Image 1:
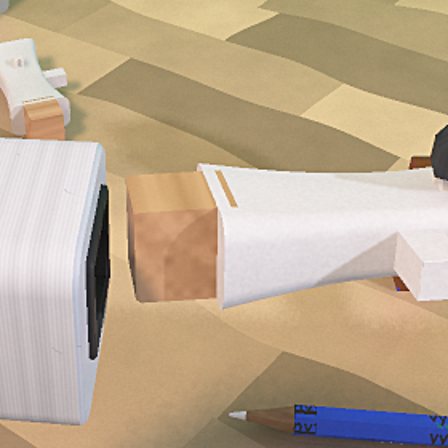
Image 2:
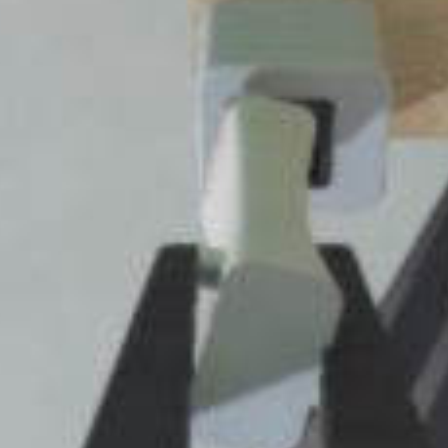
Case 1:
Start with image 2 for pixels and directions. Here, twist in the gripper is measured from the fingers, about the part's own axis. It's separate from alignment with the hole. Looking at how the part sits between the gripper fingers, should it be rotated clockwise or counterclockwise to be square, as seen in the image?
Counterclockwise
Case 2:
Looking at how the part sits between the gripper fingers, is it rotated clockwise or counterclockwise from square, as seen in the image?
Clockwise
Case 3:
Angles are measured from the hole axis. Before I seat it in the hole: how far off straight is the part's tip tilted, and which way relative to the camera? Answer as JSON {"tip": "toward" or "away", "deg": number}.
{"tip": "away", "deg": 11}
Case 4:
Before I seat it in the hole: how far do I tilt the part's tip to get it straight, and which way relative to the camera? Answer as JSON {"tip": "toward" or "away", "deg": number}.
{"tip": "toward", "deg": 11}
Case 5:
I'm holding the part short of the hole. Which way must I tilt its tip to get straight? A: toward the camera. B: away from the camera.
A
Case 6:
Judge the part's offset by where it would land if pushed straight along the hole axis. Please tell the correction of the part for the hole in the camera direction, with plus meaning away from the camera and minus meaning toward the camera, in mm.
+3.7 mm
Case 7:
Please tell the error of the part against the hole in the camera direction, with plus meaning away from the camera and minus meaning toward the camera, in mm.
-3.7 mm
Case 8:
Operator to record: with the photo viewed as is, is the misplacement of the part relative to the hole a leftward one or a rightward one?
Leftward
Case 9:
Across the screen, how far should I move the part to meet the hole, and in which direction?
4.2 mm to the right
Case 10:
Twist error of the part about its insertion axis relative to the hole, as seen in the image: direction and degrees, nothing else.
clockwise 15°
